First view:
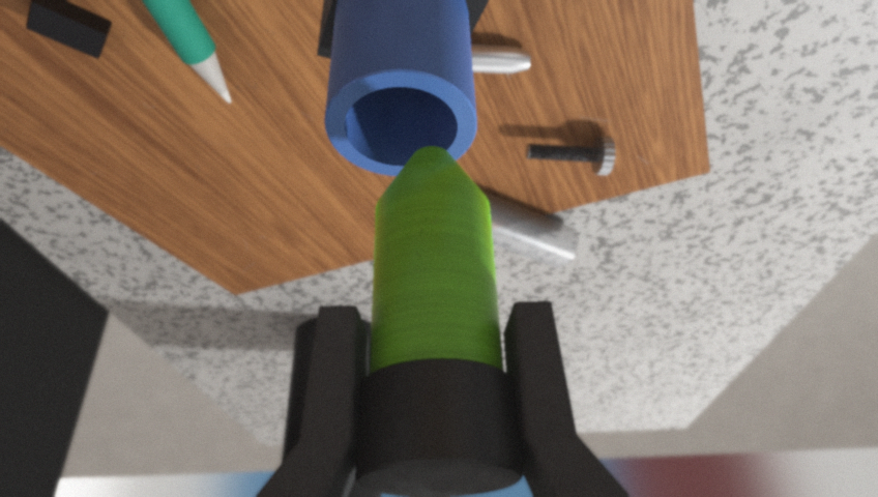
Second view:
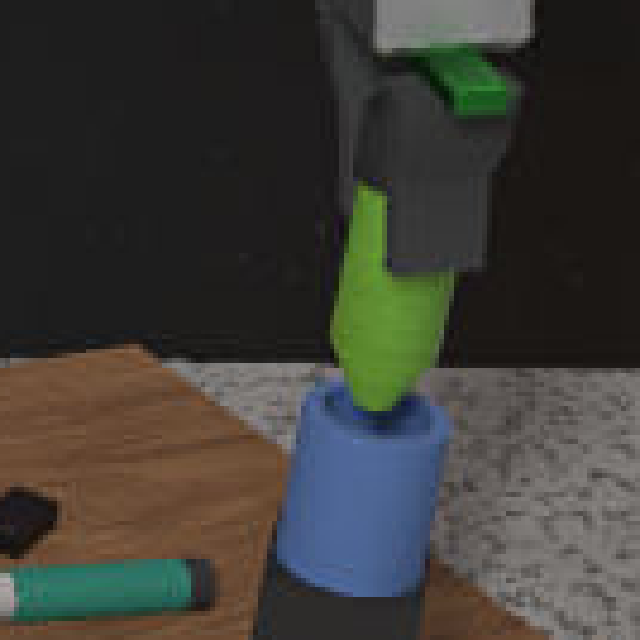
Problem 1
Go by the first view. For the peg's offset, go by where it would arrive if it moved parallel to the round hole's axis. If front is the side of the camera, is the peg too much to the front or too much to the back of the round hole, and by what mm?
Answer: Too much to the back, 4 mm.

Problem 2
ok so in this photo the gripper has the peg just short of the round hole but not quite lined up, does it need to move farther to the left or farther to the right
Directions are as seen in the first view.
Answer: farther to the left

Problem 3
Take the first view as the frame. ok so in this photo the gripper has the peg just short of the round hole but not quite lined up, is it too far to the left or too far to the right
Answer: too far to the right
